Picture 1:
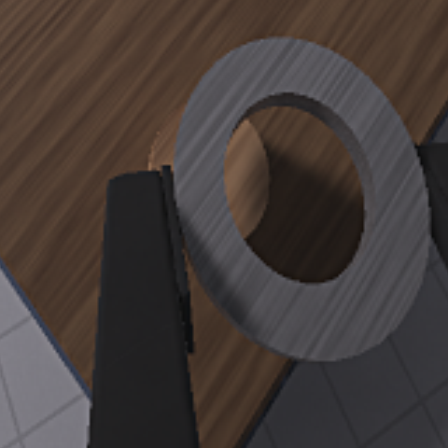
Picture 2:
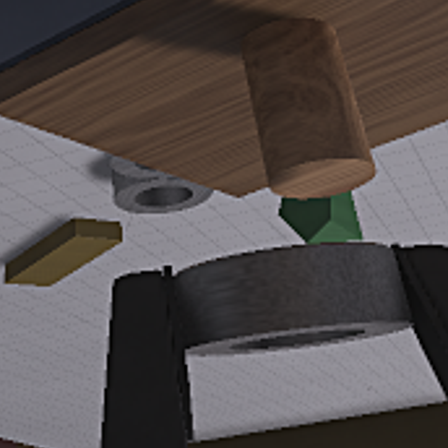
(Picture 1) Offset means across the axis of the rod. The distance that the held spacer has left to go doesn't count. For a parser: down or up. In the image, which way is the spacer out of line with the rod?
down

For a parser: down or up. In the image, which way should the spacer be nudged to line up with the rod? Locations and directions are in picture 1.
up

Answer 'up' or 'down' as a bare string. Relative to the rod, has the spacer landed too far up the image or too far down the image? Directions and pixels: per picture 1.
down

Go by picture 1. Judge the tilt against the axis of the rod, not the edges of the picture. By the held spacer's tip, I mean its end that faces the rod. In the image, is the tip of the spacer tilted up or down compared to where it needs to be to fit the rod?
down

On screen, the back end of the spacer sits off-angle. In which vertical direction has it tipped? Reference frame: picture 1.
Up

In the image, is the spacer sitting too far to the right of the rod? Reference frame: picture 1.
Yes

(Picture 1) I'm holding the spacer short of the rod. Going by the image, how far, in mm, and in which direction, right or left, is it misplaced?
10 mm, right

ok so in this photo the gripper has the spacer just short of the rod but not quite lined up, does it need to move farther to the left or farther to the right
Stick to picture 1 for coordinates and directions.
farther to the left
